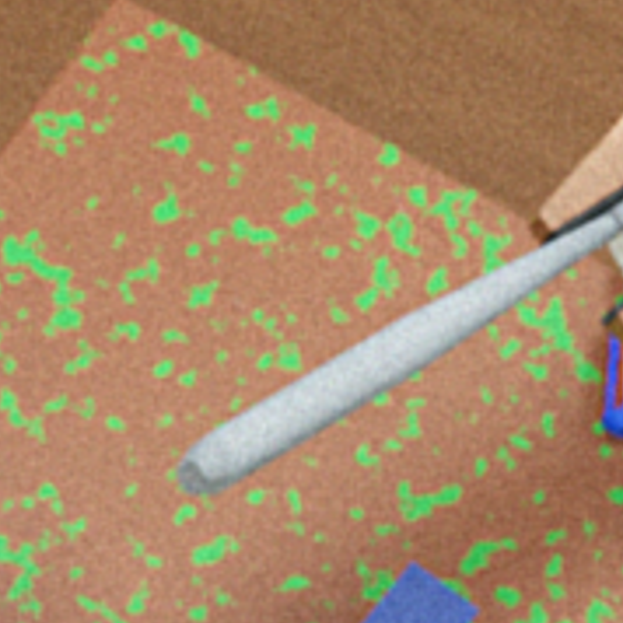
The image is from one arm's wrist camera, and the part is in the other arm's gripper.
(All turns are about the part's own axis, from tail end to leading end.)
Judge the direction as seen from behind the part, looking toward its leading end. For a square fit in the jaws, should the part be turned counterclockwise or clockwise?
clockwise
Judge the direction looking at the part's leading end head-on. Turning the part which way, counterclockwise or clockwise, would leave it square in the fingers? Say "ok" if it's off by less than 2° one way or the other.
counterclockwise
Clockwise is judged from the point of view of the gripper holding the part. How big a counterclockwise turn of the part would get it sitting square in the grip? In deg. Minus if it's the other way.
-8.8
